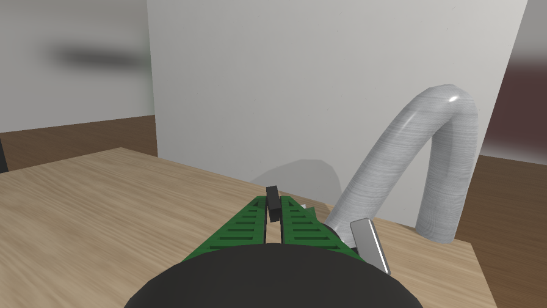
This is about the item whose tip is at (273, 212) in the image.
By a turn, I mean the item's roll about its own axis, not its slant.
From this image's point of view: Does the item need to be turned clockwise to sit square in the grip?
yes
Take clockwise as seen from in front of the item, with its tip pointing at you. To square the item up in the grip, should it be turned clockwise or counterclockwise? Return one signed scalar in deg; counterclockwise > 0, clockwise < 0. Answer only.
10.4
